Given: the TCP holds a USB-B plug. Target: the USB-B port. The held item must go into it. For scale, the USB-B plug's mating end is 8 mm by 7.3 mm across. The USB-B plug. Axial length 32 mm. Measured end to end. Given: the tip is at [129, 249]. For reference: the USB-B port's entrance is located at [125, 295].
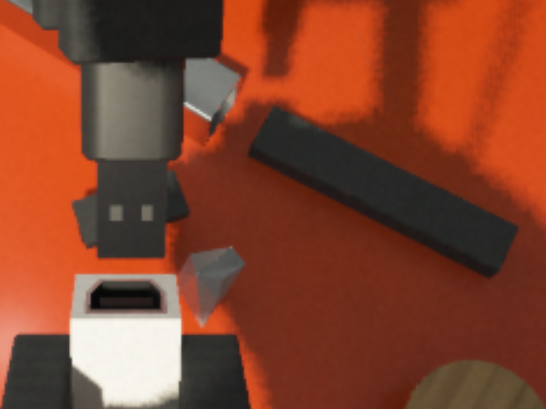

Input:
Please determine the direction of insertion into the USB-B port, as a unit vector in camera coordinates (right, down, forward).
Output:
[0.00, 0.91, 0.42]

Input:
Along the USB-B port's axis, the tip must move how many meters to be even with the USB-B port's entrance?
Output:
0.0057 m

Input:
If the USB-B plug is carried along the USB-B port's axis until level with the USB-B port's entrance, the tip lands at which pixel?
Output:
[129, 291]

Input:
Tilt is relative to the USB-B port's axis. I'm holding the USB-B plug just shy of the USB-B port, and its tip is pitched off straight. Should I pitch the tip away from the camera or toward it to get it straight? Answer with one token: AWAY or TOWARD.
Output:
AWAY

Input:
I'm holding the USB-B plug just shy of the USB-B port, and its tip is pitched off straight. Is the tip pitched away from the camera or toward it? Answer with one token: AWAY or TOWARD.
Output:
TOWARD

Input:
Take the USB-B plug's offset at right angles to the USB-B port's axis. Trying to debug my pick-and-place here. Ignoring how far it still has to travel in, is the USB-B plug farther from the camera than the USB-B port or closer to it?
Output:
Farther

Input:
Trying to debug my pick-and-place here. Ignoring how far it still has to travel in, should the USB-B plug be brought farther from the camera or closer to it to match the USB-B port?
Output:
Closer

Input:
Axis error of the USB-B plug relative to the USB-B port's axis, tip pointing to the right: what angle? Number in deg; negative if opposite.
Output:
0

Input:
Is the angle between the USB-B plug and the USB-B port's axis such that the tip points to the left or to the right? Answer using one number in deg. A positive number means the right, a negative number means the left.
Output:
0

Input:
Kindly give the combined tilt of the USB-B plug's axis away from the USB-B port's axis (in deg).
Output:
4 deg
